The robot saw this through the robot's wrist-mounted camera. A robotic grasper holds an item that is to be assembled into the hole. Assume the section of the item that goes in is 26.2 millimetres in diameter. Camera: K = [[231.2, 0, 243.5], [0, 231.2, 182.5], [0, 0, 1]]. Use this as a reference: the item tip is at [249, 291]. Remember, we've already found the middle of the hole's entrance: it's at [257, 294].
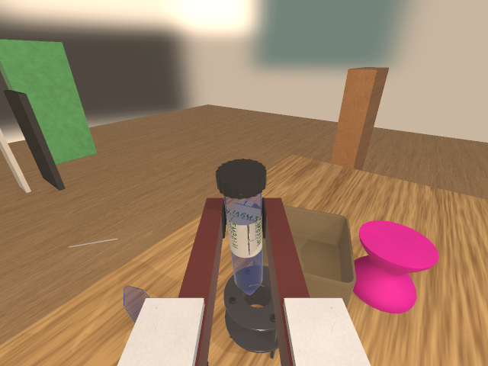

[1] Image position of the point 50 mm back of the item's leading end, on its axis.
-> [247, 259]
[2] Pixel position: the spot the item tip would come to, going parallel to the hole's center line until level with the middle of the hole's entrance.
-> [249, 294]
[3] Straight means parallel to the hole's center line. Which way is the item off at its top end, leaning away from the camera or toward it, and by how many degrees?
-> Toward the camera, 7°
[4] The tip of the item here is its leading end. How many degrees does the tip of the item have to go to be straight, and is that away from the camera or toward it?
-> 7°, toward the camera
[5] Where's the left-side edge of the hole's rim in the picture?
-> [243, 293]
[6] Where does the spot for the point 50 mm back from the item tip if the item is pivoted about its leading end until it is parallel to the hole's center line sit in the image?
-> [250, 253]
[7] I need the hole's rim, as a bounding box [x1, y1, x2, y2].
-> [243, 282, 271, 307]
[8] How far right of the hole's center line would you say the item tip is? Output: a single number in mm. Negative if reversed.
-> -8
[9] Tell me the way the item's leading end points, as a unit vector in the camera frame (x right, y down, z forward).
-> [0.05, 0.82, 0.56]
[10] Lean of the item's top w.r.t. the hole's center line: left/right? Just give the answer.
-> left
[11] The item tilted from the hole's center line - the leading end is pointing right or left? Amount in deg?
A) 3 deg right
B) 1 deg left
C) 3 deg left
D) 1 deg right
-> A
